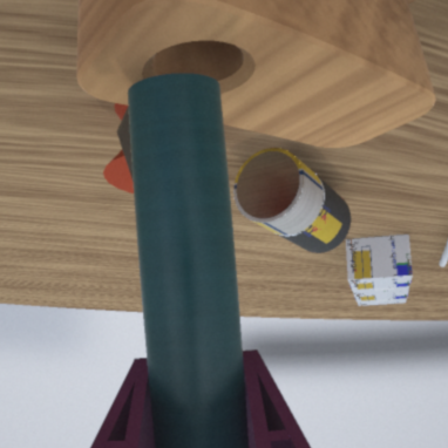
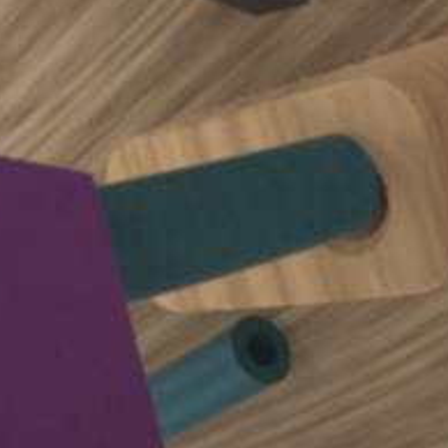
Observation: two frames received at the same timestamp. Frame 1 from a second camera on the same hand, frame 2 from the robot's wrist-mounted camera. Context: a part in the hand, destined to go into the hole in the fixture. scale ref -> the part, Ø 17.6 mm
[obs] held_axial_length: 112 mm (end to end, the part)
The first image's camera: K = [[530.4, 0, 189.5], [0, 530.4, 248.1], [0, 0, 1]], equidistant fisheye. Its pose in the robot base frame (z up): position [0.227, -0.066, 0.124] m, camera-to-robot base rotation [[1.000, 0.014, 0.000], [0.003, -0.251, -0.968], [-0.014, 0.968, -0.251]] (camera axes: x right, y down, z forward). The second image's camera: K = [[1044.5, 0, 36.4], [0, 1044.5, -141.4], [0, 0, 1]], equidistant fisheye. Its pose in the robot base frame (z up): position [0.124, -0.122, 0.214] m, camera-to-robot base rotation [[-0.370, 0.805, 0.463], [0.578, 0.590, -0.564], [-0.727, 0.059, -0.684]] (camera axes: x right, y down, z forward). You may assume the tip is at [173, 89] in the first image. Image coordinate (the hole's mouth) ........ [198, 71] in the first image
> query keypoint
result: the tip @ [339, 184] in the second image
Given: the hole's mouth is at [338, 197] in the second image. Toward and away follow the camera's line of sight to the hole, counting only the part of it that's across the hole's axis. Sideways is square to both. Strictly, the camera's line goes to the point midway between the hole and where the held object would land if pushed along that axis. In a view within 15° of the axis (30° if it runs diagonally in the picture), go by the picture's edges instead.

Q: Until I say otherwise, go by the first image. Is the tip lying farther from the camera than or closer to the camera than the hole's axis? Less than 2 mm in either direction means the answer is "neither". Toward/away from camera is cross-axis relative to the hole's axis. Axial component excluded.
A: neither
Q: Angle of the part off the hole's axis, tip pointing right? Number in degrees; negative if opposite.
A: 0
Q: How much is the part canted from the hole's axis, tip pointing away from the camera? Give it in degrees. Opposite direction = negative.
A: -9
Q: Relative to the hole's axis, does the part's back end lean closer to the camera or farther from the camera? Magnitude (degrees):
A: farther, 9°
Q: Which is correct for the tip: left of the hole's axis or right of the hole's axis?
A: left
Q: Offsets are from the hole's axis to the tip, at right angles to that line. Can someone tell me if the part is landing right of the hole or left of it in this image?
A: It's landing left of it.
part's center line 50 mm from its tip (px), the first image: [194, 355]
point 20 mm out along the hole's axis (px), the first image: [207, 167]
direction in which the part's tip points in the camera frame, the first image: [-0.08, -1.00, 0.04]
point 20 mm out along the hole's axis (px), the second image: [262, 237]
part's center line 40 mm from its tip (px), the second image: [143, 237]
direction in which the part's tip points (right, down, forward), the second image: [0.87, -0.01, 0.50]
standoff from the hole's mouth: 3.6 mm
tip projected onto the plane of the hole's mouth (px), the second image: [351, 177]
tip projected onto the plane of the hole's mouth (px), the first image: [172, 73]
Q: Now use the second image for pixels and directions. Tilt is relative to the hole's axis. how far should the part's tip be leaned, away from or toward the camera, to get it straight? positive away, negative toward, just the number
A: +3°
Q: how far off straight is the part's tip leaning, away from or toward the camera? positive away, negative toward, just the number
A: -3°
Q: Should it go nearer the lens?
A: No
